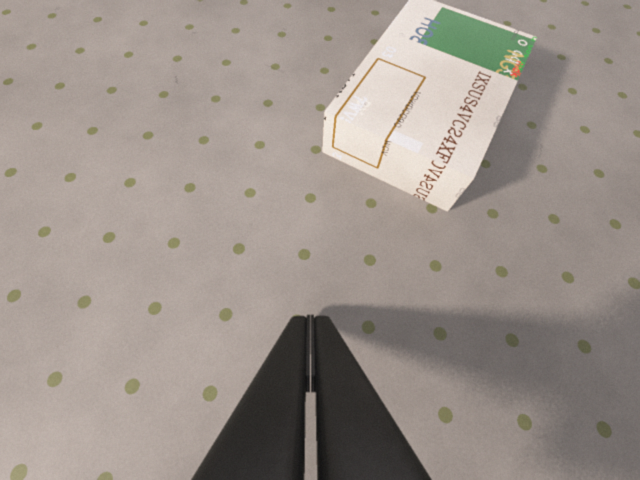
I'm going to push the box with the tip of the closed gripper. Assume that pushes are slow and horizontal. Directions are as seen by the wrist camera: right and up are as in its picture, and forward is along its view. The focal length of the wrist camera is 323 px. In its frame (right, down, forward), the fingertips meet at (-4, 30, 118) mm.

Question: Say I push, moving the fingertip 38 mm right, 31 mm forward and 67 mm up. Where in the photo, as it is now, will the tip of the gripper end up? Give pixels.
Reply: (394, 159)

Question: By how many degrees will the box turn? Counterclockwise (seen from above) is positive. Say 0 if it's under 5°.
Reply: 0
